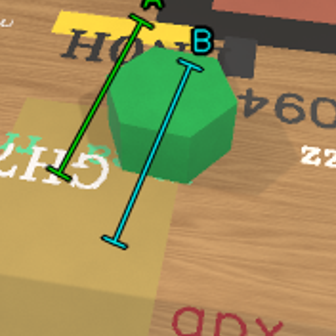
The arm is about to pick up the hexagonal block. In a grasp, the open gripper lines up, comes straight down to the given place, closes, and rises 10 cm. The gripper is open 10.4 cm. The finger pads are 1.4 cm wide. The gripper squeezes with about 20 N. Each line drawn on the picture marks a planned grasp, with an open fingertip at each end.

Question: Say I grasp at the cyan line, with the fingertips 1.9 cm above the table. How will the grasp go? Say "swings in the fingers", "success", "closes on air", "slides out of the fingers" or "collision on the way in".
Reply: success
